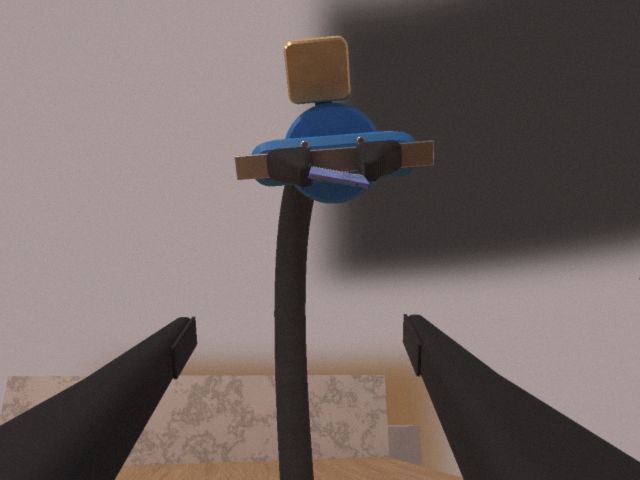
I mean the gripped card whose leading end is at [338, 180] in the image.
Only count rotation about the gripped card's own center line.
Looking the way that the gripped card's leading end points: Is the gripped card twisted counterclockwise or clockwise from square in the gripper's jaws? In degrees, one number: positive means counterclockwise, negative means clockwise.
+14
